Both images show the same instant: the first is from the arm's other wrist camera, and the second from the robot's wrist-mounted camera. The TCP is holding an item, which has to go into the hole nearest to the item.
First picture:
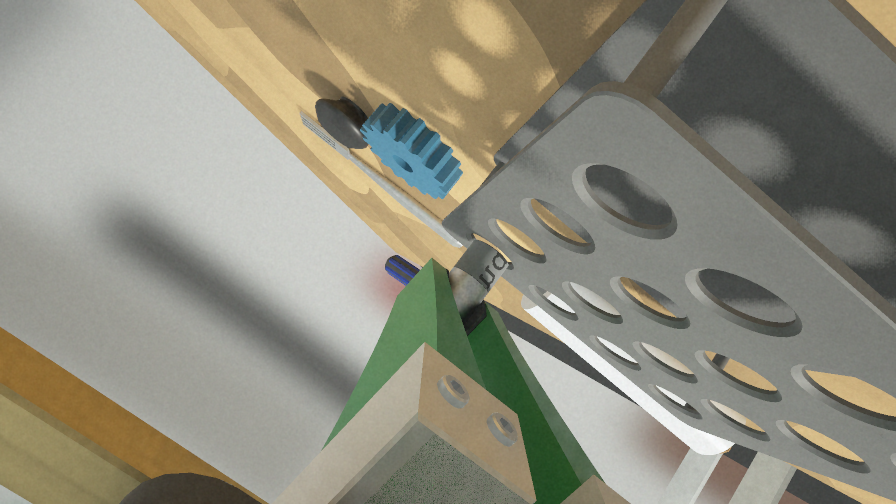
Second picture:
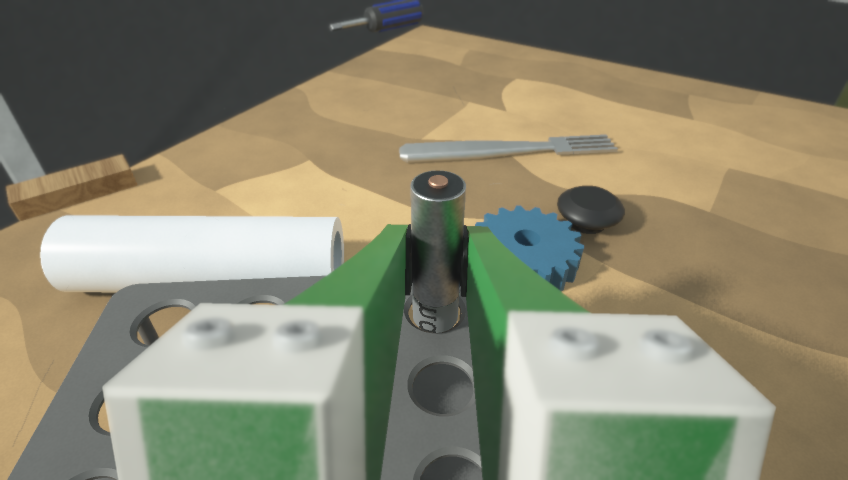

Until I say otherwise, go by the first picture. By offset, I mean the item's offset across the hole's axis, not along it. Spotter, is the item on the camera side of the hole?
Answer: Yes

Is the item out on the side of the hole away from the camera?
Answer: No

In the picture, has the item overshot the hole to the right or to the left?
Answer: It has overshot to the right.
